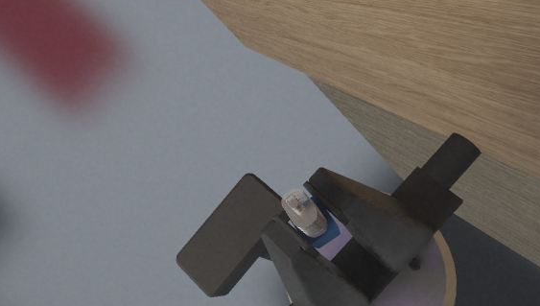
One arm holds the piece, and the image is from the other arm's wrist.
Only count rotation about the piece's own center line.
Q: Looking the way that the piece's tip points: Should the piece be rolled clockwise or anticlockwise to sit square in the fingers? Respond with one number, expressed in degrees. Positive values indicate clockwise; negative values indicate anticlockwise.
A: 13
